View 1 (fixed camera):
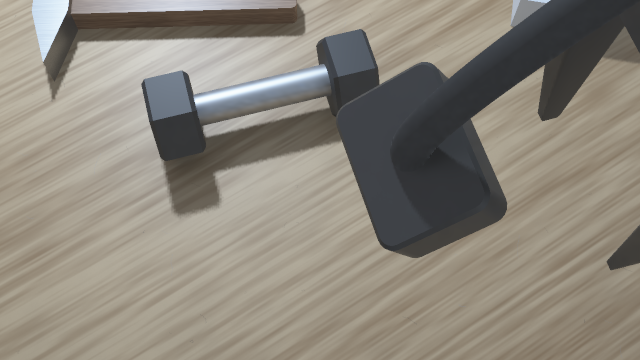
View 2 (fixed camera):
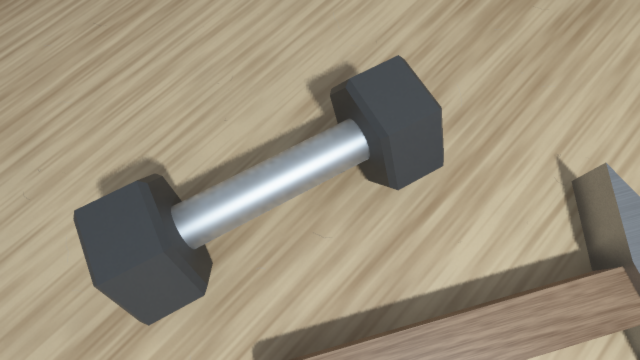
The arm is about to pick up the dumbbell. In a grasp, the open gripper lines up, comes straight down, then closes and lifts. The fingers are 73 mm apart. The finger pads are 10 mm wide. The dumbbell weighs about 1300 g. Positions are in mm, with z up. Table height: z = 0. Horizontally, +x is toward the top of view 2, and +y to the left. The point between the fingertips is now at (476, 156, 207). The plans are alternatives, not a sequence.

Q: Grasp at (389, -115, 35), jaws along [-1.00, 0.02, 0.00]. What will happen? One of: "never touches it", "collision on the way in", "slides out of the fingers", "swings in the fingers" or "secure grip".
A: slides out of the fingers

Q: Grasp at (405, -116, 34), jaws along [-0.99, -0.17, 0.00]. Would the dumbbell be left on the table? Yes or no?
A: Yes

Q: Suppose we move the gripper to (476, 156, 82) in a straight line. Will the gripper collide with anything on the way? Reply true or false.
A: false

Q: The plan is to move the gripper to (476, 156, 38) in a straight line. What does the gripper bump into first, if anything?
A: Nothing
